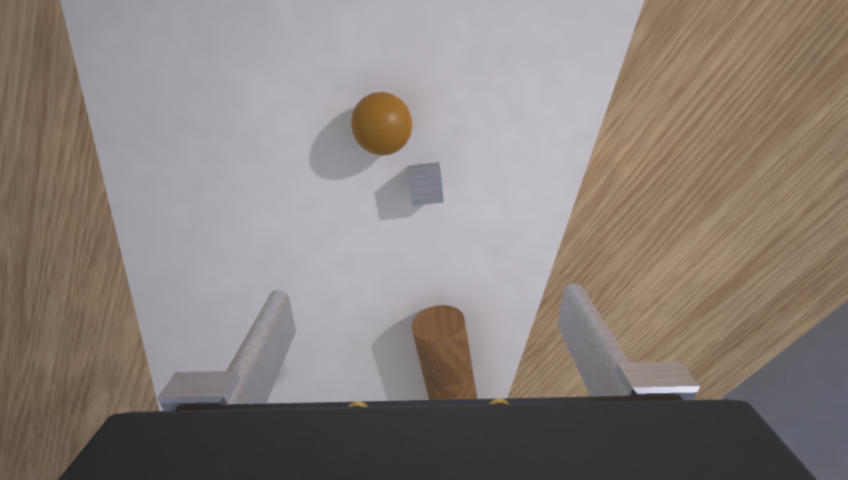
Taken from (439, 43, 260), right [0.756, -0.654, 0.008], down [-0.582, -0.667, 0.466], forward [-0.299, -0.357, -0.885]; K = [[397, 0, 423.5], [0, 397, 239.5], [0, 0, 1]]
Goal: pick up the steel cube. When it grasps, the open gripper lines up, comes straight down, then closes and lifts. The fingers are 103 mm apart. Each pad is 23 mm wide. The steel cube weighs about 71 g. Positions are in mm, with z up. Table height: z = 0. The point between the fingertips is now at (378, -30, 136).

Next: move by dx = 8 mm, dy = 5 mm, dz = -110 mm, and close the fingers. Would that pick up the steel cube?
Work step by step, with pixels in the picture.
Open fingertips: (345, 189) and (510, 186)
Their height above the table: 26 mm
Way in: clear.
Between the pads: nothing. They close 6 mm short of it.
Answer: No
